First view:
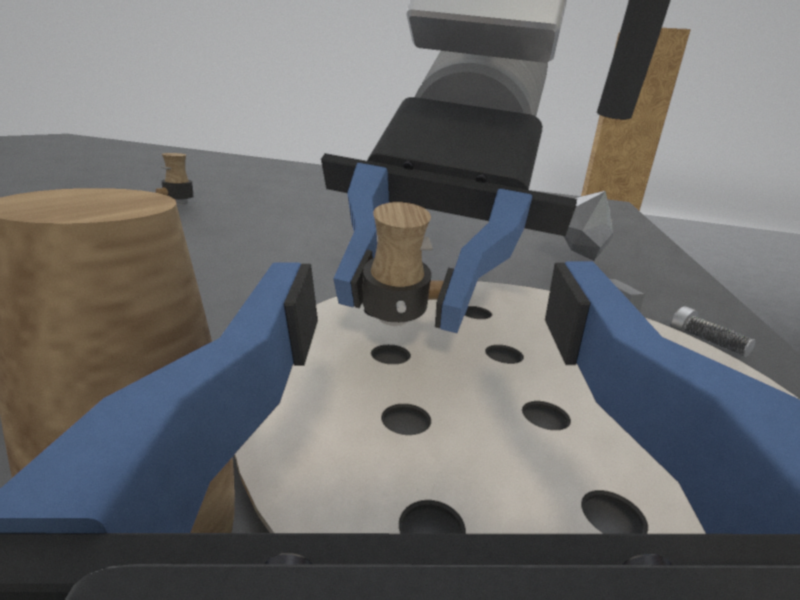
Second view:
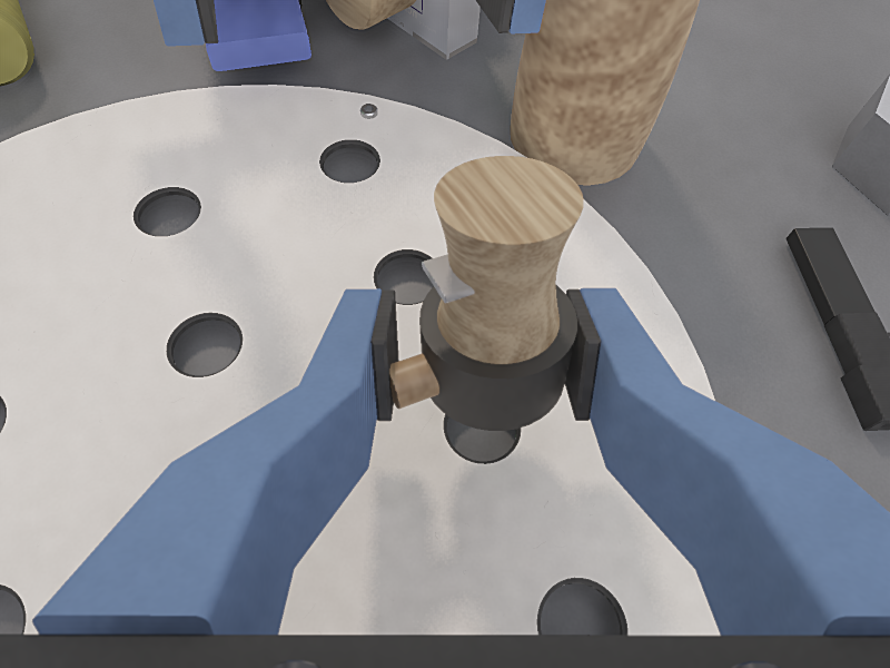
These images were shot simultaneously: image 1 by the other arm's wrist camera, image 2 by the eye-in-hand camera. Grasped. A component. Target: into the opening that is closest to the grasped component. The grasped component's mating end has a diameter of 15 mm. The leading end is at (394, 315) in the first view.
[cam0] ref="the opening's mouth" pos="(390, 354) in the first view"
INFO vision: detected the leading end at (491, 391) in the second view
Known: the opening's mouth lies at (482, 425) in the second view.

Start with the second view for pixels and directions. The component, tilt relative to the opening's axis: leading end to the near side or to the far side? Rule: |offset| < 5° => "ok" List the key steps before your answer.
If it were straight, the component would be seen about 25° from end-on
It's seen about 36° from end-on
Its top leans 36 - 25 = 11° to the far side, so its leading end points to the near side
So: Near side
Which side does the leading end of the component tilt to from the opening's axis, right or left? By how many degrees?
Right, 6°
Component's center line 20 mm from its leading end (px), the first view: (397, 273)
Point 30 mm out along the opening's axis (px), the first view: (396, 287)
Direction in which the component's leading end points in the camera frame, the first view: [-0.08, 0.82, 0.57]
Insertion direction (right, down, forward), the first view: [-0.08, 0.92, 0.38]
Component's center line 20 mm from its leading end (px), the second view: (497, 320)
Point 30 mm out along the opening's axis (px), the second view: (499, 363)
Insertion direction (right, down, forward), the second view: [-0.05, 0.50, 0.87]
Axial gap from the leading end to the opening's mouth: 18.0 mm
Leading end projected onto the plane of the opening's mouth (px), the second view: (482, 425)
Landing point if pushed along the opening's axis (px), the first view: (390, 354)
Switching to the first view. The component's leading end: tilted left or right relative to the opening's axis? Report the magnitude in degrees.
0°
